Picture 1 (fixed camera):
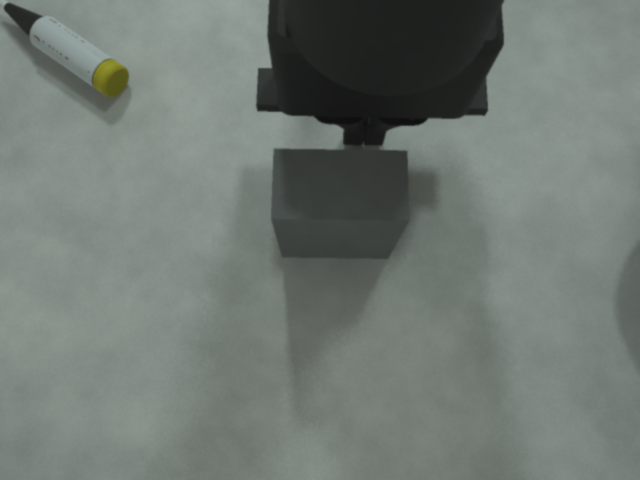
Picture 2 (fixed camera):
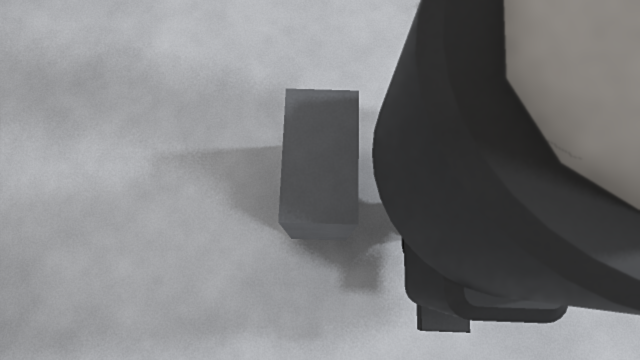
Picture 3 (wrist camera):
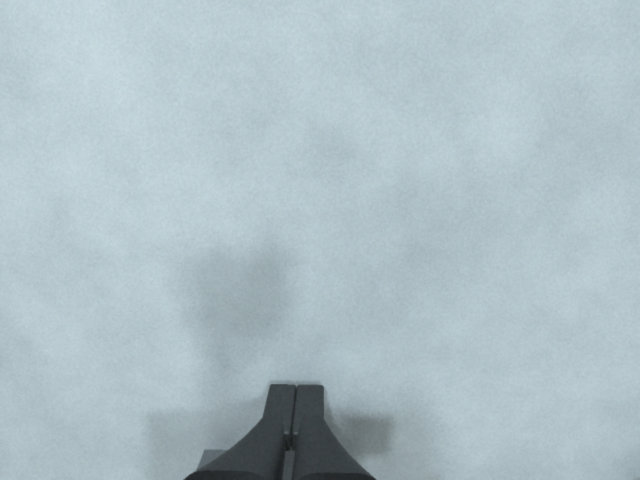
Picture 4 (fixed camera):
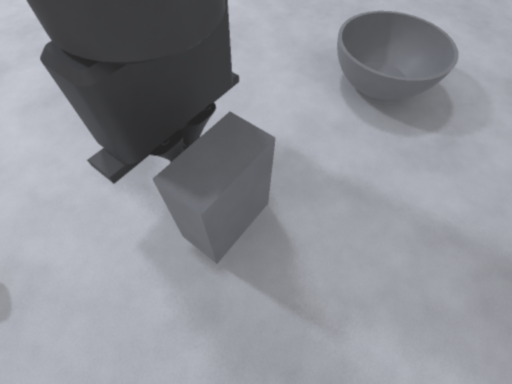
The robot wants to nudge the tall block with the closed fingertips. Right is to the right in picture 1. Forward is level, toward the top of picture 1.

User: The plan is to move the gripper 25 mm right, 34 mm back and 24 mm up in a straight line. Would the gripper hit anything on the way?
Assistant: Yes.
